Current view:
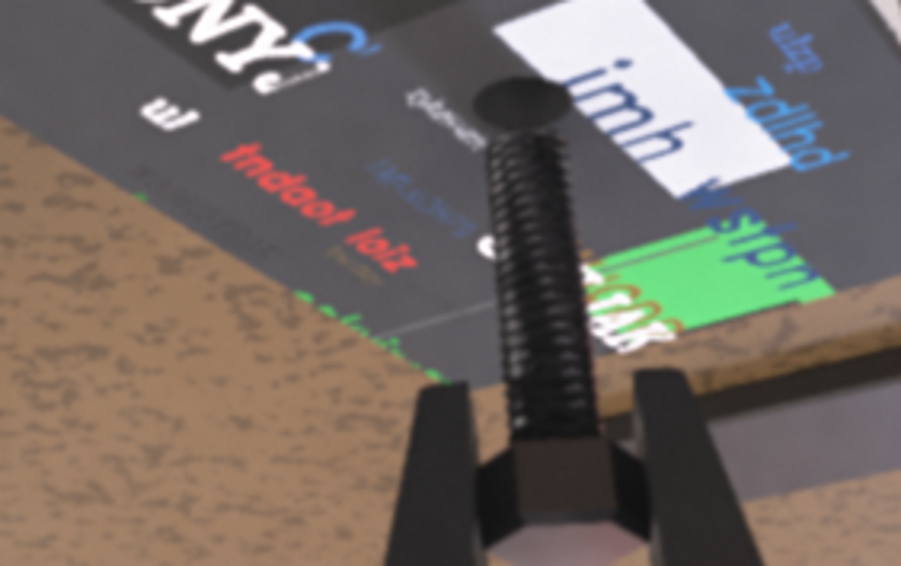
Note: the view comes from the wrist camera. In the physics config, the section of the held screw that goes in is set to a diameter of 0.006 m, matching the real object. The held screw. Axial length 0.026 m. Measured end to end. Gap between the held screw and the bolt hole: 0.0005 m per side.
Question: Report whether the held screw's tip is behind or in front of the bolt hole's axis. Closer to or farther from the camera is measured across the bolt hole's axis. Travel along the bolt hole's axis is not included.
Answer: Behind

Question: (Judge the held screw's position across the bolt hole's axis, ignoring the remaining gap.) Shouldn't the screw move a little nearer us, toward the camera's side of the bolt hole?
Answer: Yes

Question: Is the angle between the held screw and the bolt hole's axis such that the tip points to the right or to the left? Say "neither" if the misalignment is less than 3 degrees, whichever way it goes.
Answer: neither

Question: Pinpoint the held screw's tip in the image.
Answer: (526, 145)

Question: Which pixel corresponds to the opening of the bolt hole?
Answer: (523, 103)

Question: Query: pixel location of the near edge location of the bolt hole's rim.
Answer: (520, 76)

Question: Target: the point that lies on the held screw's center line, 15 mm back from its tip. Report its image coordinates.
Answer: (547, 360)

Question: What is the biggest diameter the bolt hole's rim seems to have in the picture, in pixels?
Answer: 102

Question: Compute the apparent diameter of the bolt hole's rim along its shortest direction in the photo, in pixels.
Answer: 53

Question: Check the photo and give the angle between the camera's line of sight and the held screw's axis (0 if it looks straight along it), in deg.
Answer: 61

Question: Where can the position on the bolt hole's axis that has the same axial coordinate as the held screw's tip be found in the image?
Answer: (524, 119)

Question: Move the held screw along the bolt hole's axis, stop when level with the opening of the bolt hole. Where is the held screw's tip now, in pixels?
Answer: (525, 129)

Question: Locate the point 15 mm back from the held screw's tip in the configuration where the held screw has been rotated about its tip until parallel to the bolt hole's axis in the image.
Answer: (547, 360)
